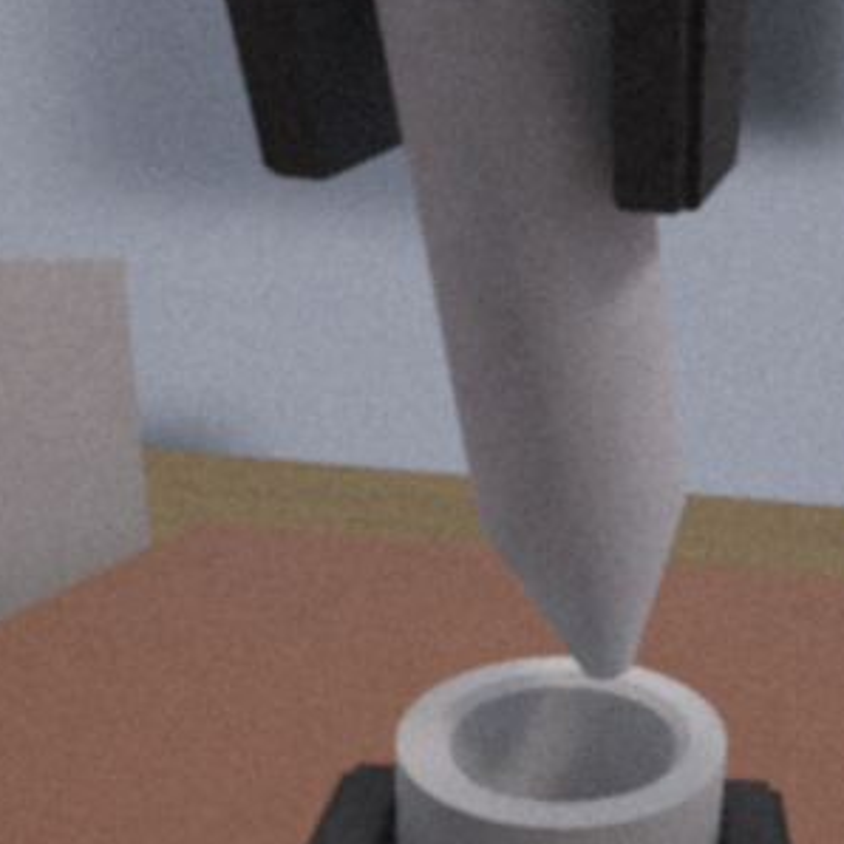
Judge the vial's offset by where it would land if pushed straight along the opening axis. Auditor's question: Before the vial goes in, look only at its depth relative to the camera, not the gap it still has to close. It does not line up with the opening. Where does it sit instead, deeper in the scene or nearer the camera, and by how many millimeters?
Deeper in the scene, 5 mm

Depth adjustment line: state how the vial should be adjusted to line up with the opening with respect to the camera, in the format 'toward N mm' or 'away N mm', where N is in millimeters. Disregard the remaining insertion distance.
toward 5 mm

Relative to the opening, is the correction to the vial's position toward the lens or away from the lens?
Toward the lens

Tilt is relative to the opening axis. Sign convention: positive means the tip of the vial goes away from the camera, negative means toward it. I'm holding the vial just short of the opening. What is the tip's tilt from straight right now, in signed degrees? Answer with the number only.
4.6

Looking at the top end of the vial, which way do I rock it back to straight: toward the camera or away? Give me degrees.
Away from the camera, 4.6°

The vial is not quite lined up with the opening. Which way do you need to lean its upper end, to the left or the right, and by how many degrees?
To the right, 10.2°

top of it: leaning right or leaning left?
left

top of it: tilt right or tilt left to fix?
right

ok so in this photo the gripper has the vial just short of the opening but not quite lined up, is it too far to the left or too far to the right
too far to the right

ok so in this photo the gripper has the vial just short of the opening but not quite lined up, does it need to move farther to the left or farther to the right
farther to the left
